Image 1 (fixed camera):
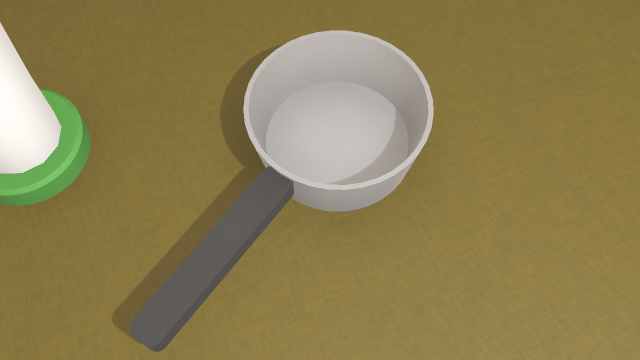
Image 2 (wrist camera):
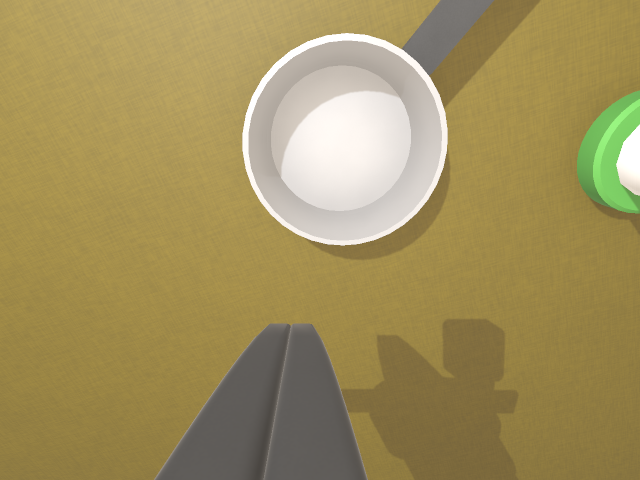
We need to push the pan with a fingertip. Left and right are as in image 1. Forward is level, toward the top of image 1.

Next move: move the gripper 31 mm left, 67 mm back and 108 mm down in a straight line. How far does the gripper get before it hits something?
All the way
